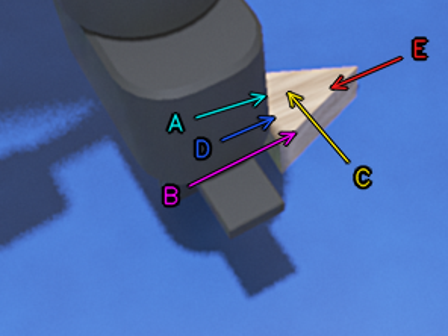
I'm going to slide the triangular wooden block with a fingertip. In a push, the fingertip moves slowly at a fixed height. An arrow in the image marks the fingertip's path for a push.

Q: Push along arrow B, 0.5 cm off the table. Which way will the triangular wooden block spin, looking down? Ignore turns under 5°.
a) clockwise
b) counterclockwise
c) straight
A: b
